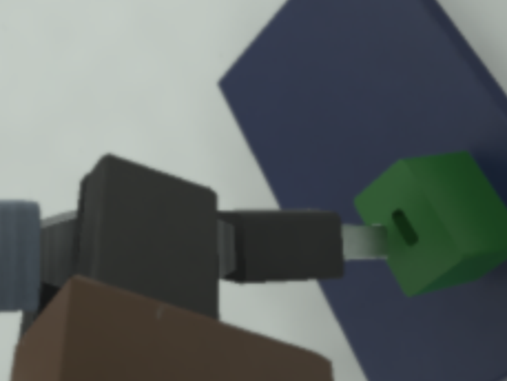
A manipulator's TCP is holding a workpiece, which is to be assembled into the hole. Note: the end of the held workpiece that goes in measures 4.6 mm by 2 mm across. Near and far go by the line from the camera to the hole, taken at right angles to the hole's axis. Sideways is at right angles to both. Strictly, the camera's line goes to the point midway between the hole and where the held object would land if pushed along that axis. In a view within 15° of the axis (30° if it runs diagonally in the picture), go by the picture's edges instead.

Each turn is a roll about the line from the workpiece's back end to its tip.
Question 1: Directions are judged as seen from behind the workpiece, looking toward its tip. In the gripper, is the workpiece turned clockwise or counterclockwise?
clockwise
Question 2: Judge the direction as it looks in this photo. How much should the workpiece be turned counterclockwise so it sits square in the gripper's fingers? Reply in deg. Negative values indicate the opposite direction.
31
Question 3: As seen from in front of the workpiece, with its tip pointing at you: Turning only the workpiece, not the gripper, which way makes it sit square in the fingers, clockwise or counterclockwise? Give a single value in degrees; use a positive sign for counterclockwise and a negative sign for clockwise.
-31
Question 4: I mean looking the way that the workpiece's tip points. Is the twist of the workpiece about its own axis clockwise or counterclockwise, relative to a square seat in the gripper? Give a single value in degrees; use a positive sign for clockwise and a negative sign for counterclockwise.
31
